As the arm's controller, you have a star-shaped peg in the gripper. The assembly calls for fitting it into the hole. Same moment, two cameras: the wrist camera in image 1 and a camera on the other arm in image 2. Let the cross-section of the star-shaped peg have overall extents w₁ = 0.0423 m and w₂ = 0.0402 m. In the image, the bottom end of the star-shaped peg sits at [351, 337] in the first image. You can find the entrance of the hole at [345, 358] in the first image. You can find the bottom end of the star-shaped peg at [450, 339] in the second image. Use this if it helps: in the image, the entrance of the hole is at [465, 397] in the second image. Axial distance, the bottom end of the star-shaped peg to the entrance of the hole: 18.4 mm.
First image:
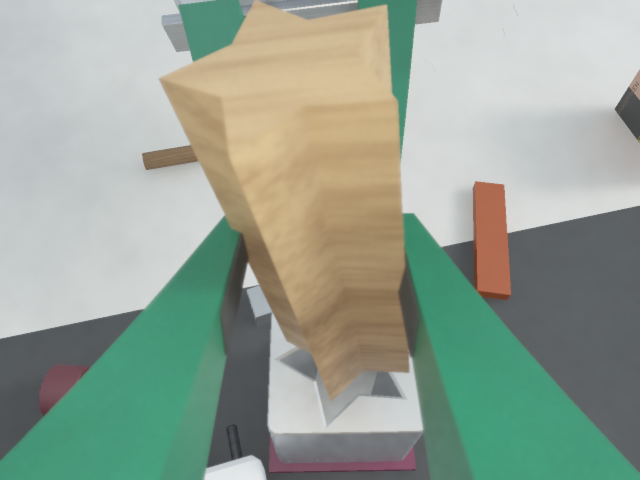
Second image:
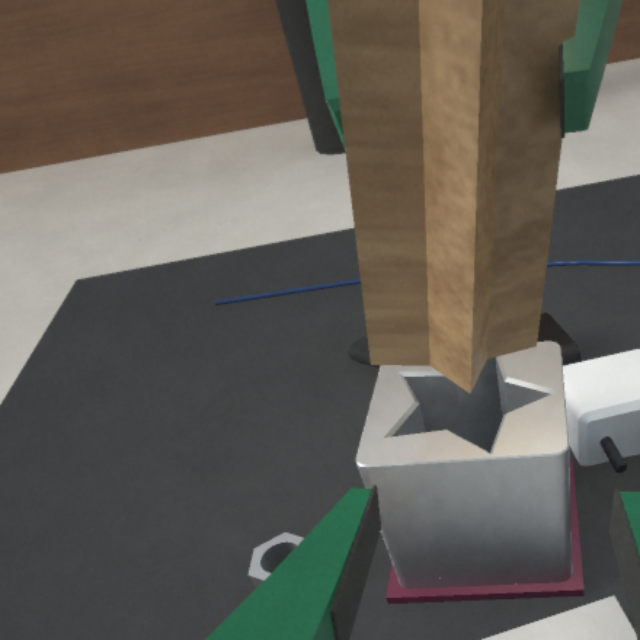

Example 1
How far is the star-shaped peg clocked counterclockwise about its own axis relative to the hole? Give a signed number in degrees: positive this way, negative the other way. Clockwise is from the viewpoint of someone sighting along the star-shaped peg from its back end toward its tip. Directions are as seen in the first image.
-2

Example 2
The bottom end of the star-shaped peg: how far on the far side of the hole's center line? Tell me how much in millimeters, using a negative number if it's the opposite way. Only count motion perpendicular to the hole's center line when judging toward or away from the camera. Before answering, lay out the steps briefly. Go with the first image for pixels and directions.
The first image: tip at [351, 337], hole at [345, 358]
The second image: tip at [450, 339], hole at [465, 397]
Let g be the gap along the axis, d the offset away from the first image's camera, and s the offset to the right in the first image
s ≈ 1.3 mm
In the first image it looks 6.9 mm out along the axis: 0.35 g + 0.94 d - 0.01 s = 6.9
In the second image it looks 15.0 mm out along the axis: 0.82 g - 0.54 d + 0.19 s = 15.0
Solving: g = 18.3 mm, d = 0.5 mm
Final answer: 0.5

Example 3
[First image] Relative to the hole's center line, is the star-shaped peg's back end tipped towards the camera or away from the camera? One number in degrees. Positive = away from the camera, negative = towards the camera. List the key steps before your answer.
Tip at [351, 337]
50 mm back along its center line: [331, 254]
If it were straight, that would be at [363, 260]
The difference has a component of 3.5 px away from the camera
At about 3.36 px/mm, that's 3.5 / 3.36 = 1.0 mm
Its back end leans asin(1.0 / 50) = 1° that way, so its tip points towards the camera
Final answer: 1
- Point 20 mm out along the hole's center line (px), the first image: [347, 336]
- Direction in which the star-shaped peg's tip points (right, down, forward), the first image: [0.15, 0.58, 0.80]
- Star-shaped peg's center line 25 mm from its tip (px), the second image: [450, 243]
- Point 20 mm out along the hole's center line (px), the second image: [454, 332]
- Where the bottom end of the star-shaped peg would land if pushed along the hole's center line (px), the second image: [460, 398]
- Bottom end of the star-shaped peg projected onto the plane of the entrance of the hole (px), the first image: [348, 357]

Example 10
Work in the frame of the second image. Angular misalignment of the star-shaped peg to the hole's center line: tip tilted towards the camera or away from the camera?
Away

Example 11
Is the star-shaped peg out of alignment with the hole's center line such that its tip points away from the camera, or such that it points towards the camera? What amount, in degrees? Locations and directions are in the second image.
4° away
